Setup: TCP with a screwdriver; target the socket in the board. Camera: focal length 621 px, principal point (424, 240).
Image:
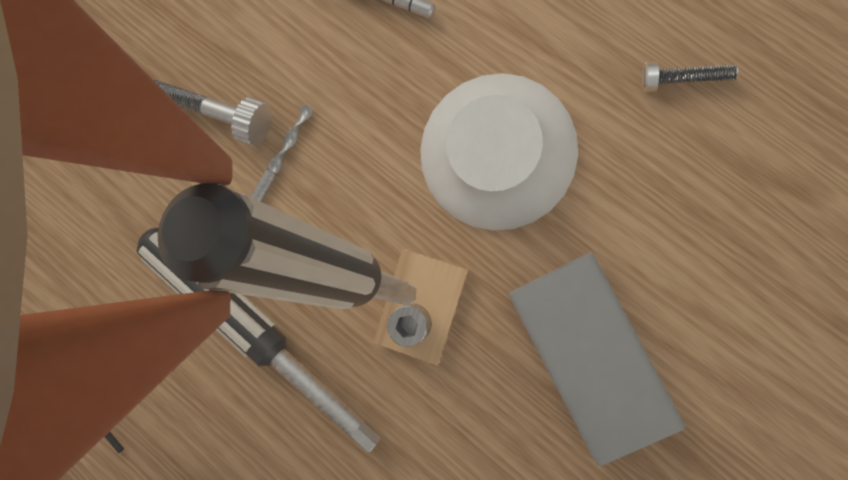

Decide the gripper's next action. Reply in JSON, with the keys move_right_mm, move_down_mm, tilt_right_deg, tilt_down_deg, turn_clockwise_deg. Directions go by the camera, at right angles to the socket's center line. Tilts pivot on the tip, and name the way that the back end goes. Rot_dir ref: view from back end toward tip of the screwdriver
{"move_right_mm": -3.1, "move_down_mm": 14.3, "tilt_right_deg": 3, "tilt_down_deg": 9, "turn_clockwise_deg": 17}
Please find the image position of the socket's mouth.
(406, 326)
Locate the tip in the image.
(406, 293)
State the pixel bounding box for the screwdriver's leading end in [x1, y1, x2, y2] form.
[398, 284, 415, 303]
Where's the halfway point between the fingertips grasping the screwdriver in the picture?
(221, 237)
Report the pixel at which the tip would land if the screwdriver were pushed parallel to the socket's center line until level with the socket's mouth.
(414, 290)
